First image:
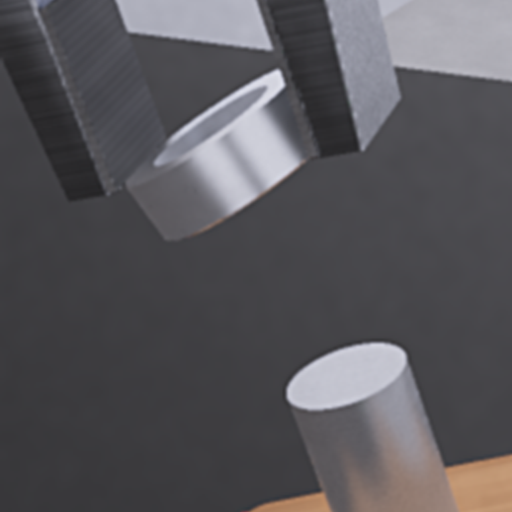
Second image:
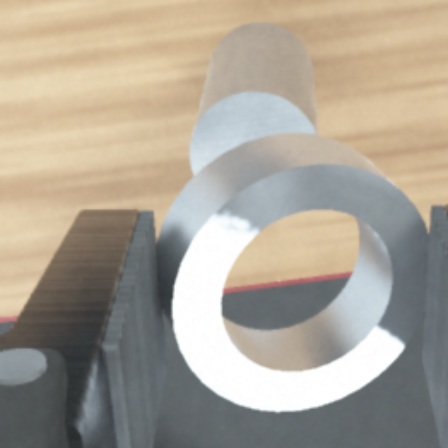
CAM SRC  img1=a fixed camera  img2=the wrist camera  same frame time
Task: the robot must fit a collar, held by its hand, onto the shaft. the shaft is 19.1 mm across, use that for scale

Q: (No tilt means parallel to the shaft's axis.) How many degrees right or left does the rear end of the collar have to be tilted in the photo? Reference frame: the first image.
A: 16° right.
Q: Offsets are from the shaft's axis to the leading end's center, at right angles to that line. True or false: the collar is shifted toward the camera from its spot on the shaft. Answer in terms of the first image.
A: False
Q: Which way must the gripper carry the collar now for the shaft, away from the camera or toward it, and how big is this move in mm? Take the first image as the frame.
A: Toward the camera, 1.8 mm.
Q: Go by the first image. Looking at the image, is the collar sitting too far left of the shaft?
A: Yes
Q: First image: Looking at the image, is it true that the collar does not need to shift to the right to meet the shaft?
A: No
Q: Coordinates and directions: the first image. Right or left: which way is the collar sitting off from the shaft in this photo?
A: left
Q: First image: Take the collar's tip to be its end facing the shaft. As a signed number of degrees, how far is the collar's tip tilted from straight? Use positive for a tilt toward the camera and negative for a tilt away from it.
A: +10°
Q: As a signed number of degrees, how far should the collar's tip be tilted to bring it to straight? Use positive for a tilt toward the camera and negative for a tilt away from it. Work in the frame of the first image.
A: -10°
